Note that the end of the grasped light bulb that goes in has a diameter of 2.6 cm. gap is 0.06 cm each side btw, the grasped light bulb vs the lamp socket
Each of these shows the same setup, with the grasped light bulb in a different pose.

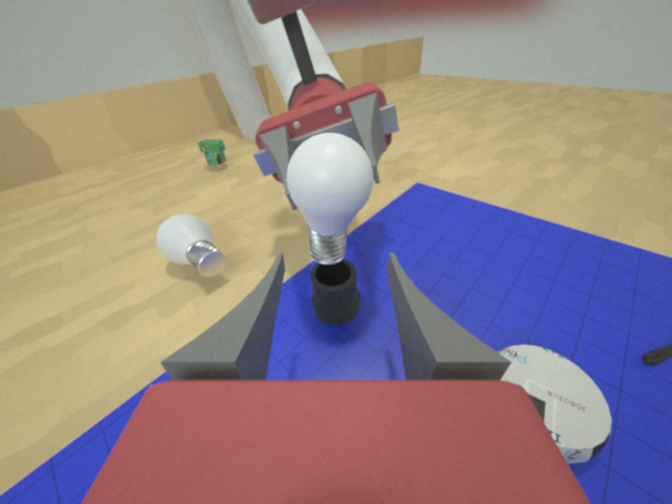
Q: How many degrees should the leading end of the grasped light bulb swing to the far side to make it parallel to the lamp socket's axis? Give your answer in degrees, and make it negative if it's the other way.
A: 0

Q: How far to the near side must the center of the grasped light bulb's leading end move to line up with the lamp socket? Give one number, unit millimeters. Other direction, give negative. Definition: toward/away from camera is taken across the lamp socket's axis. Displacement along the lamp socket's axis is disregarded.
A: 5

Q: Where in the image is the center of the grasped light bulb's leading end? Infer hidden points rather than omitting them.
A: (327, 253)

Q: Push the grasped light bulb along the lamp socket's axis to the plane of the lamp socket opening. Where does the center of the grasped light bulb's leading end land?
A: (329, 268)

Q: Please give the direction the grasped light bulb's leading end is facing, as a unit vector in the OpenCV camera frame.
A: [-0.05, 0.76, 0.64]

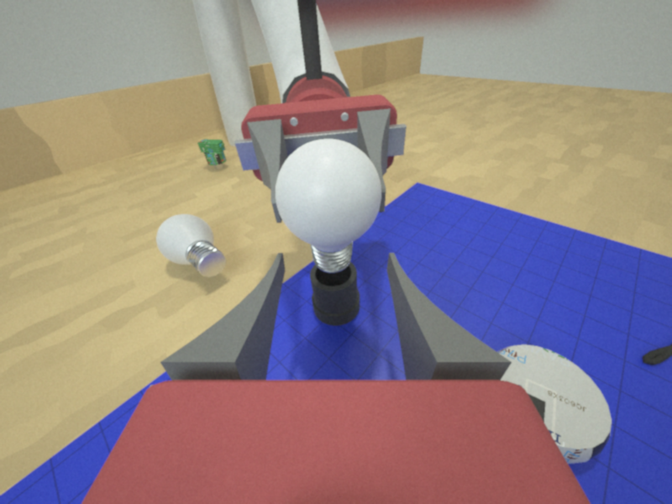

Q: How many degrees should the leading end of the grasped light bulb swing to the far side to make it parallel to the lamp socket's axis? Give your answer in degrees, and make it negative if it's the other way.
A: -17

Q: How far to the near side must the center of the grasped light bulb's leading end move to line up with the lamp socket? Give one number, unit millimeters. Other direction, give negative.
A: -9

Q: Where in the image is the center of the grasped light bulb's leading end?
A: (332, 256)

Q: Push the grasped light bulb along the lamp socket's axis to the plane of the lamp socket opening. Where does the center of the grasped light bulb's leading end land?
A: (334, 281)

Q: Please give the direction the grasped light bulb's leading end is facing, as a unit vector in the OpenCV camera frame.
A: [0.02, 0.53, 0.85]

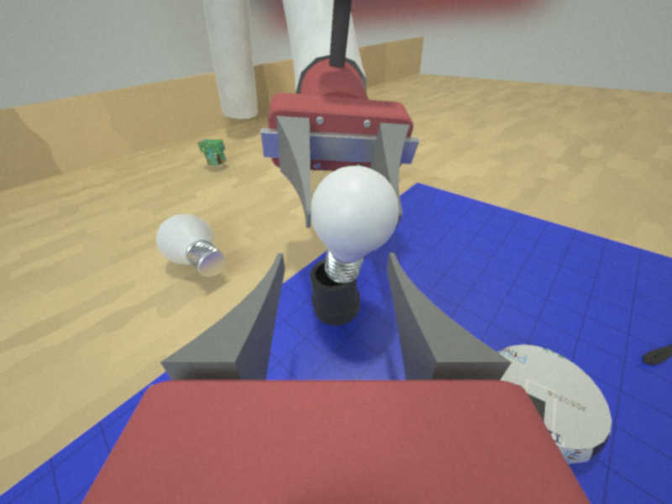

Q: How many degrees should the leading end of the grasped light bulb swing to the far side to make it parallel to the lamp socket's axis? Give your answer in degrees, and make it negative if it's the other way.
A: -10

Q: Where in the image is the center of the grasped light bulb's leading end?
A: (342, 269)

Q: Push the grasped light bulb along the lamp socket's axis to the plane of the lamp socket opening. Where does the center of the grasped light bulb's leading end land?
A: (342, 272)

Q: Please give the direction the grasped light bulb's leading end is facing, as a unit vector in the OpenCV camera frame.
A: [-0.10, 0.63, 0.77]

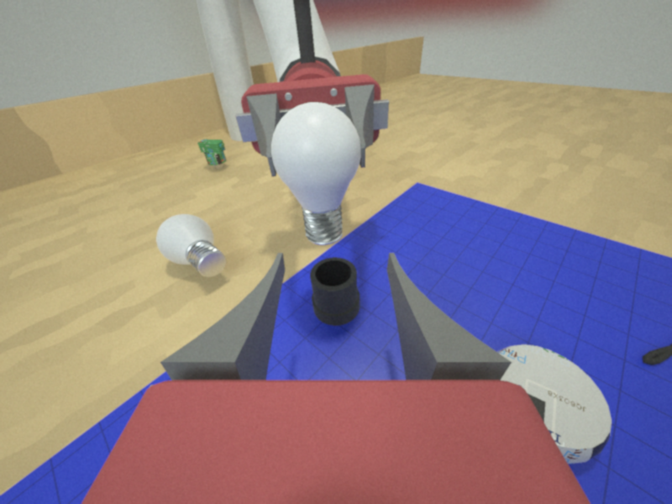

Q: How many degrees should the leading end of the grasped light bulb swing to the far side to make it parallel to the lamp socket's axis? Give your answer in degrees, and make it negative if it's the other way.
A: 2

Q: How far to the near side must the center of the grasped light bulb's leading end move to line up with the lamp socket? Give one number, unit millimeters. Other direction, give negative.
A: 9

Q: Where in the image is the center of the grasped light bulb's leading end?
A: (324, 234)

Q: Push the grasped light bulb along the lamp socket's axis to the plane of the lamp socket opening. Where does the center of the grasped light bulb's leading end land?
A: (328, 264)

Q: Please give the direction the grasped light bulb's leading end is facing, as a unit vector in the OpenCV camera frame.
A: [0.05, 0.78, 0.62]

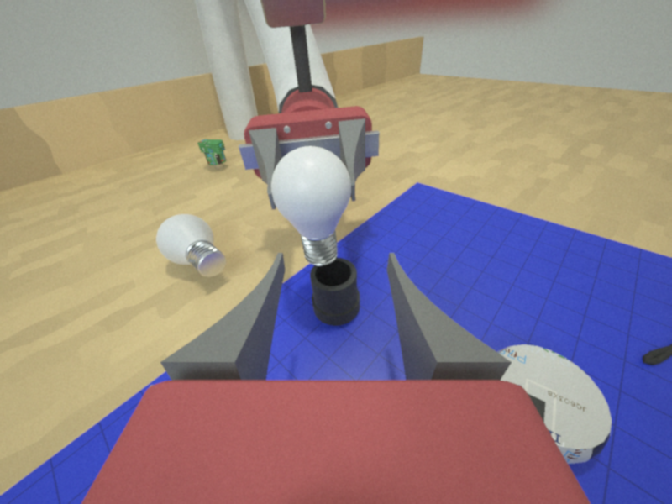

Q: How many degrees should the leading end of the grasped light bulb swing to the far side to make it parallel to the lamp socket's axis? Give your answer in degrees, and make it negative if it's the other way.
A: 0

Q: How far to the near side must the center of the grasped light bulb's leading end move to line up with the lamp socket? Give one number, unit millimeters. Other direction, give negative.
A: 15

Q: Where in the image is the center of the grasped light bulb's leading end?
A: (321, 255)

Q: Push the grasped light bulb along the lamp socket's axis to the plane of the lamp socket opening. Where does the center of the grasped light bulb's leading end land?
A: (321, 259)

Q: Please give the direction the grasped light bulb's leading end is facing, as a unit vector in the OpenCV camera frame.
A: [0.07, 0.75, 0.66]

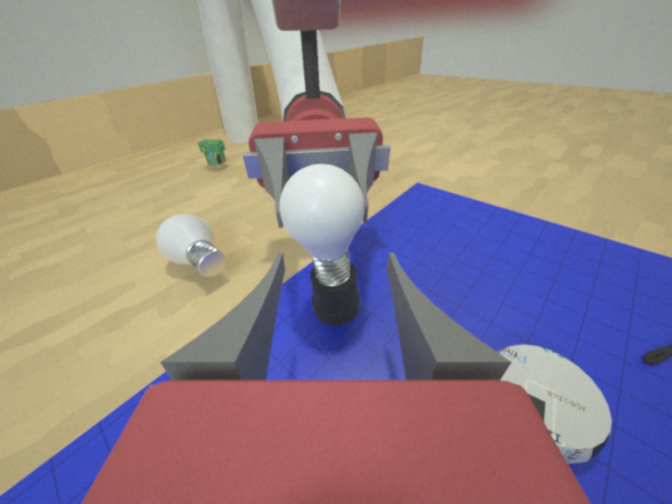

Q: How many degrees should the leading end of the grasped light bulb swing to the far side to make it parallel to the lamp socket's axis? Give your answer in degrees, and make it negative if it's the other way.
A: 1

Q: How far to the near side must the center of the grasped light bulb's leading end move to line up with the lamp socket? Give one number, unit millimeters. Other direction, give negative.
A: -2

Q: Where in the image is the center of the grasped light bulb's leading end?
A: (333, 274)

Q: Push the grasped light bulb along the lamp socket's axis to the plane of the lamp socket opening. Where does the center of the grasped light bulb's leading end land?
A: (333, 274)

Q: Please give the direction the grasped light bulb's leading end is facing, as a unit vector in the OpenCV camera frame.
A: [0.11, 0.75, 0.65]

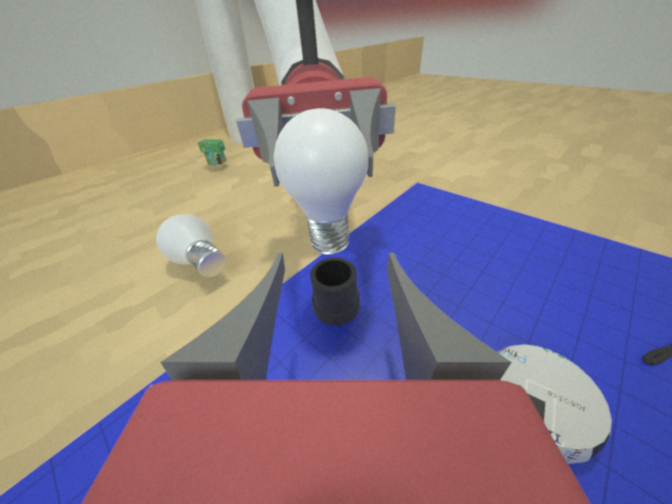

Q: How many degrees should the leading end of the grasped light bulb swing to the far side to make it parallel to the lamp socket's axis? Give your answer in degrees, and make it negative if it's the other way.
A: 0

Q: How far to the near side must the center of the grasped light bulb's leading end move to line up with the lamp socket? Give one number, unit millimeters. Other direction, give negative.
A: 0

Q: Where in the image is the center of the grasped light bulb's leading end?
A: (330, 243)

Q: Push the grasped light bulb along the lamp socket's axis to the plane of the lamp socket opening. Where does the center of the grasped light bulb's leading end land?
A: (333, 272)

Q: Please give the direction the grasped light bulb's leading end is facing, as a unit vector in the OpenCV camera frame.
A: [0.07, 0.75, 0.66]

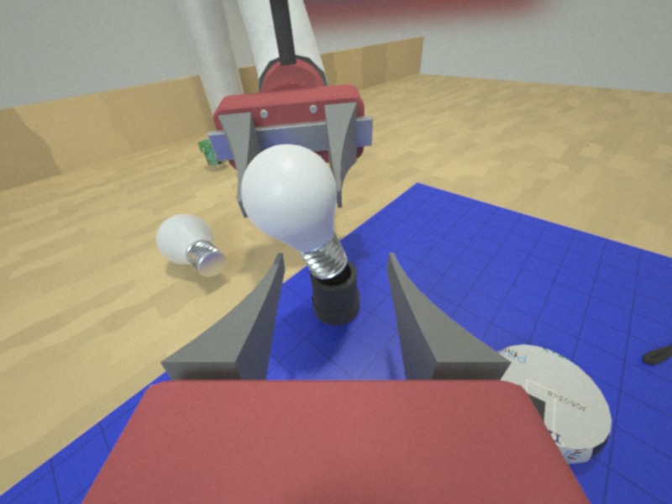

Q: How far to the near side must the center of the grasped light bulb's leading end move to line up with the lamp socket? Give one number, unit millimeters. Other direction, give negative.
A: -11

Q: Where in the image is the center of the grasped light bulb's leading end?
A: (329, 265)

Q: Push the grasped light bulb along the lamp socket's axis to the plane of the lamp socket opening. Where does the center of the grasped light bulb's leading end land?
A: (331, 284)

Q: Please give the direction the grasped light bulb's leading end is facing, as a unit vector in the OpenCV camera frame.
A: [0.36, 0.70, 0.62]
